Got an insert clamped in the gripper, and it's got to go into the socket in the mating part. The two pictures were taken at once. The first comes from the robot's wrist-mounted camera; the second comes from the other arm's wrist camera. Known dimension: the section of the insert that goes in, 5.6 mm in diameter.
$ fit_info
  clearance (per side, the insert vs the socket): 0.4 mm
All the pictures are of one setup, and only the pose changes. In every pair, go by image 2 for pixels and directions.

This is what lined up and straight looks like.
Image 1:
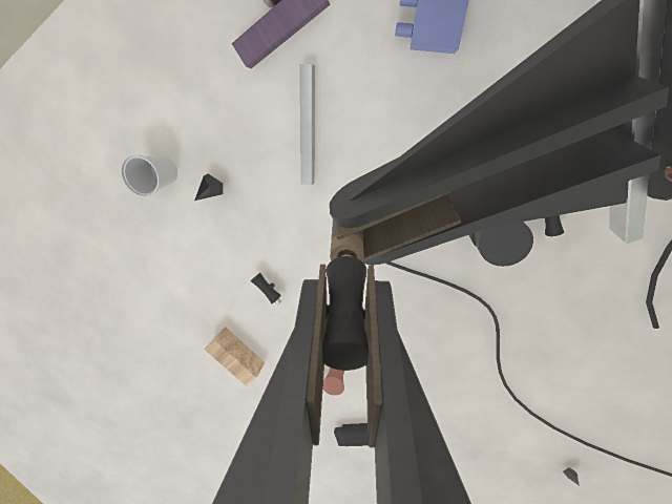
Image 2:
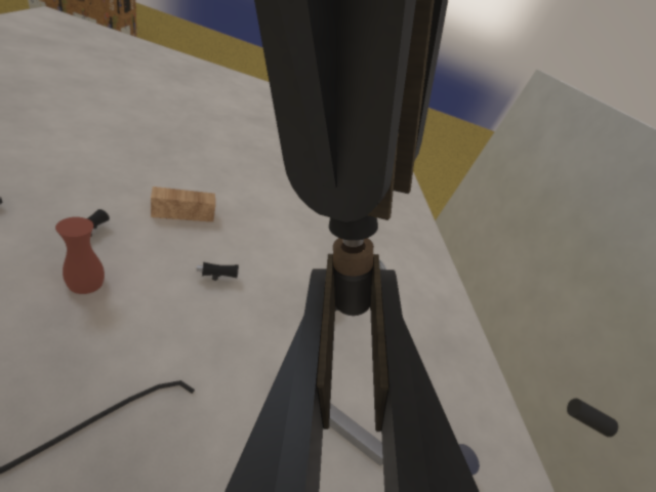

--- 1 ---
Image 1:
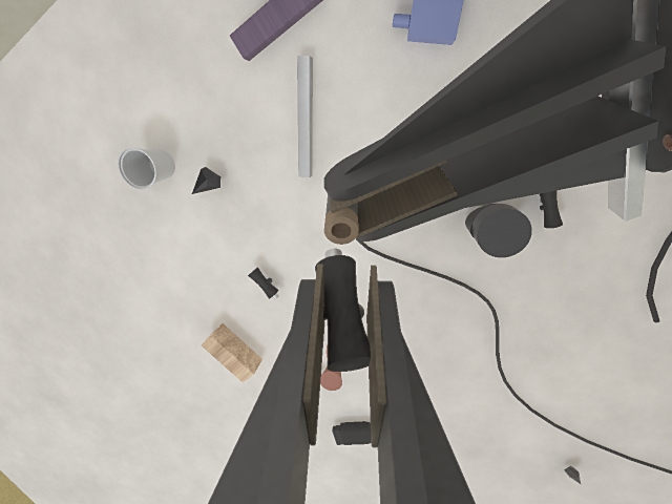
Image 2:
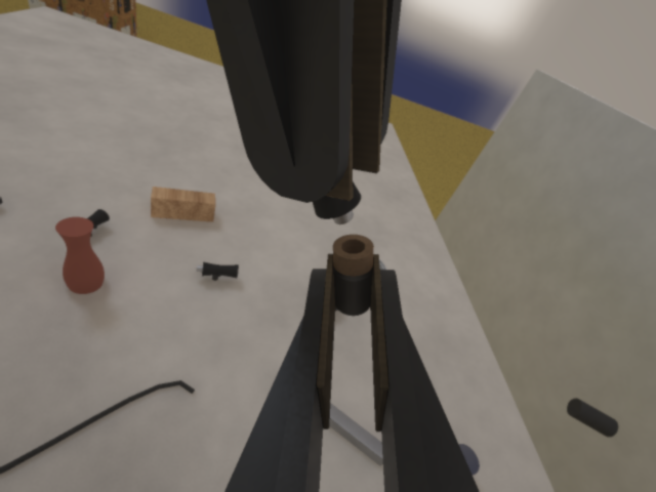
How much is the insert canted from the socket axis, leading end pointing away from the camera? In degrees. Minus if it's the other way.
2
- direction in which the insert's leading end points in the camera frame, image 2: [0.36, 0.73, 0.57]

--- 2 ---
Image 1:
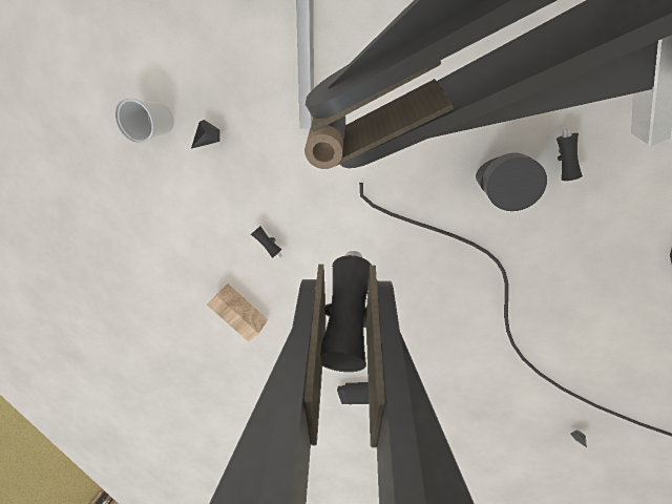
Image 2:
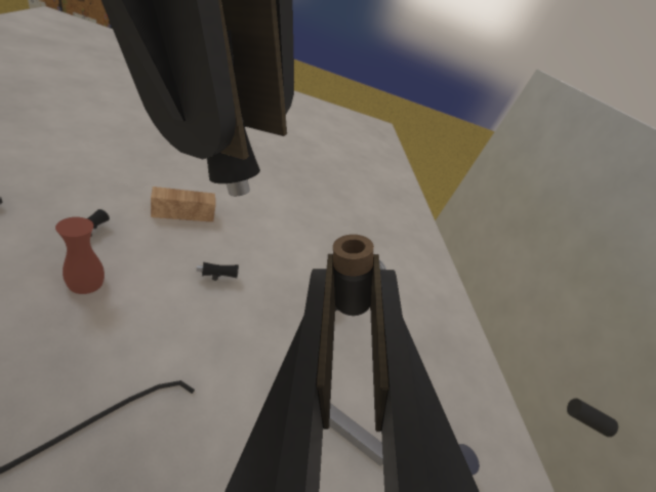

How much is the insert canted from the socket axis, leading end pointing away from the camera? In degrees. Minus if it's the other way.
-6
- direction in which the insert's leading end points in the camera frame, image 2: [0.10, 0.85, 0.52]

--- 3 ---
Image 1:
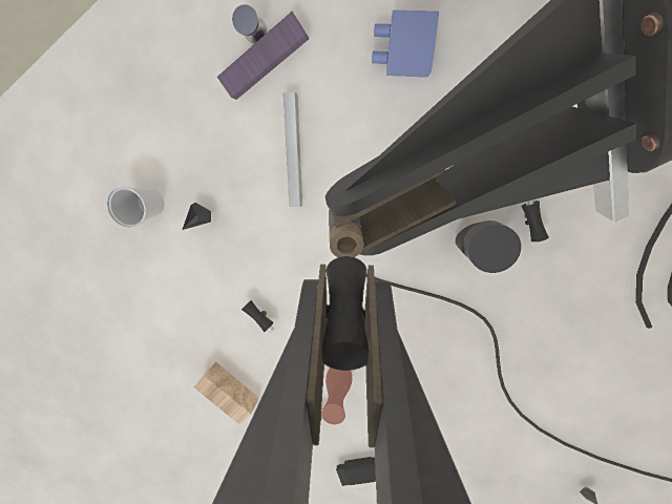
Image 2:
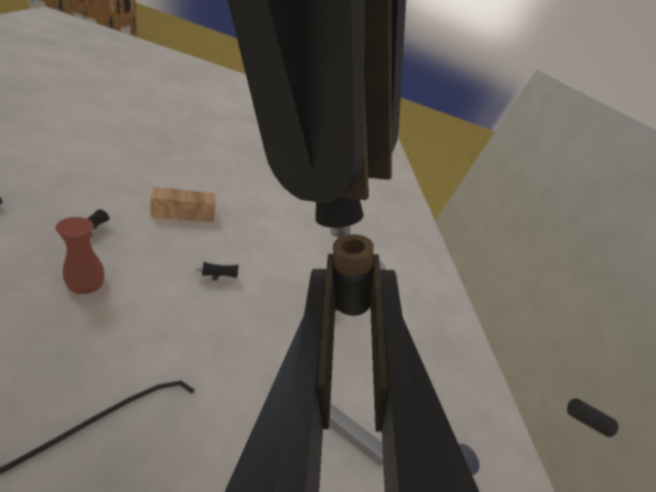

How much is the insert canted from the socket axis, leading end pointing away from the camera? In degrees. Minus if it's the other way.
-7
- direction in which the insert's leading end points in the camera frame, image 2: [0.10, 0.86, 0.51]
